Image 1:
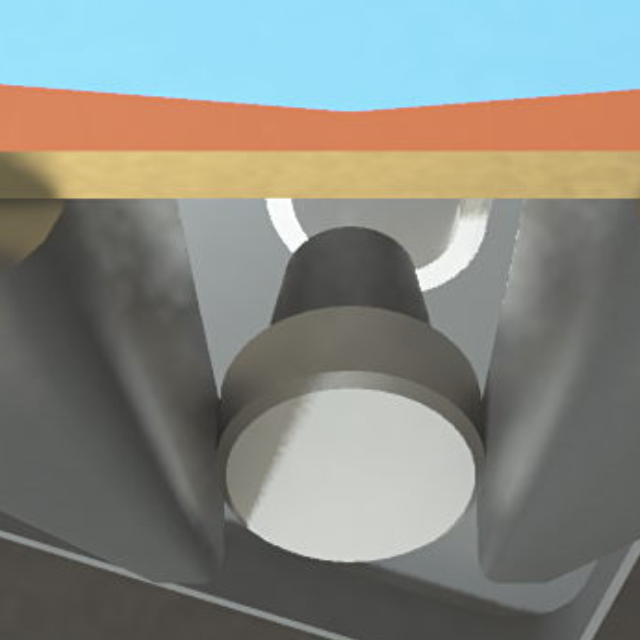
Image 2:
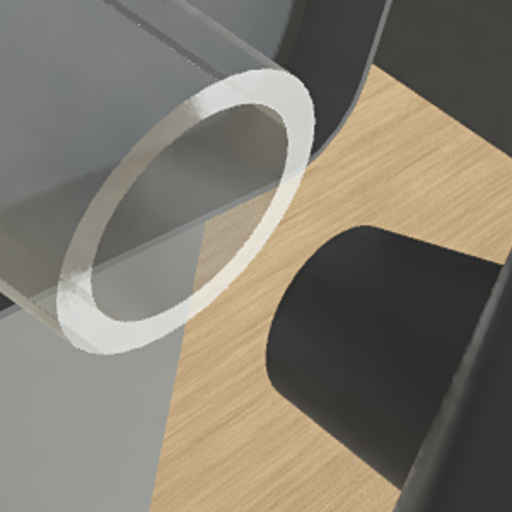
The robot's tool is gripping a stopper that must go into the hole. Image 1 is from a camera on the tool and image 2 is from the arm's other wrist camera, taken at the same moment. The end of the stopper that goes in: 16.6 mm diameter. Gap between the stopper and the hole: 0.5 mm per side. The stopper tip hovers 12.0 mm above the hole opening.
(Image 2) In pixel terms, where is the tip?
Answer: (334, 312)

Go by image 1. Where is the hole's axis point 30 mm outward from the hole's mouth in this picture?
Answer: (308, 404)

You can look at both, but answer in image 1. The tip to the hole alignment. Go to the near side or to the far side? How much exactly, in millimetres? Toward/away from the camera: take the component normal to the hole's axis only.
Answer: 0.0 mm

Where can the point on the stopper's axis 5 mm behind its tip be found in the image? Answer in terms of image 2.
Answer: (394, 343)

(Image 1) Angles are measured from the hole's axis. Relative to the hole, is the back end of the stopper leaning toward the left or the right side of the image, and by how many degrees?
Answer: Toward the right side, 12 degrees

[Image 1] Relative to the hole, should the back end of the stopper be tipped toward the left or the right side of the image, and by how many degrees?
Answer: Toward the left side, 12 degrees

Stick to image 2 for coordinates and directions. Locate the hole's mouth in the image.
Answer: (195, 214)

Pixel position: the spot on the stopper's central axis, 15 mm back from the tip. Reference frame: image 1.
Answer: (350, 385)

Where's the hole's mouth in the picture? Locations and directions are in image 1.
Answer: (375, 206)

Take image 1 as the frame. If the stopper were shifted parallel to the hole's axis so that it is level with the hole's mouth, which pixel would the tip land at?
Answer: (374, 206)

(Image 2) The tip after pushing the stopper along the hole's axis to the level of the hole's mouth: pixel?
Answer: (195, 214)

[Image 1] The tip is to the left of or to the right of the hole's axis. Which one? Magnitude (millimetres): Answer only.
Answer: 0.0 mm

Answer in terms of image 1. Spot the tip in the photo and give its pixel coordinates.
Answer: (350, 279)
